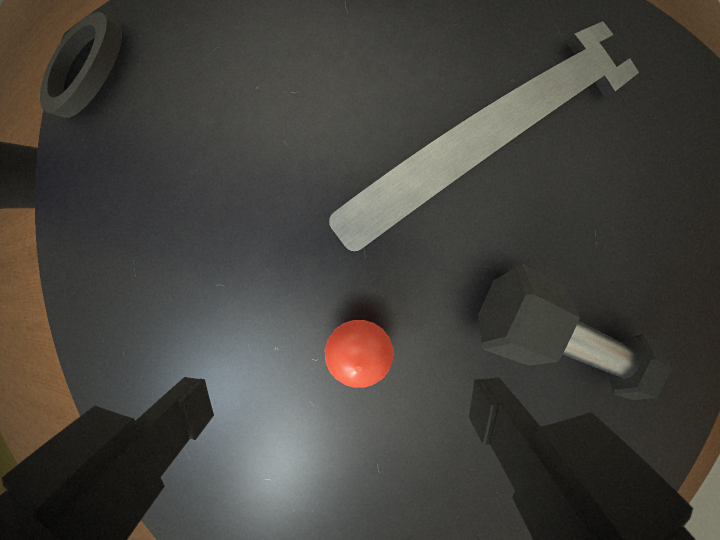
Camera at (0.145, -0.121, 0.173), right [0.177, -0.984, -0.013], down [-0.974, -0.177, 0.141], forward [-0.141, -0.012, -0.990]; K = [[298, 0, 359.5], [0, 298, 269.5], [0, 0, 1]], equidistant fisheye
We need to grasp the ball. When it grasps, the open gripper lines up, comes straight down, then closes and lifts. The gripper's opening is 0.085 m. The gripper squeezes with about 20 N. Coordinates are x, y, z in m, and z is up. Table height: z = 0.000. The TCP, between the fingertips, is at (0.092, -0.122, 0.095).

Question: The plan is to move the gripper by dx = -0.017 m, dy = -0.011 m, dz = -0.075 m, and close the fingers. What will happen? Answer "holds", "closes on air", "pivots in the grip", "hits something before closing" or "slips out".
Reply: holds

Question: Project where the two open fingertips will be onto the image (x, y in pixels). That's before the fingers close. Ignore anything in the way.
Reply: (286, 358) and (437, 355)
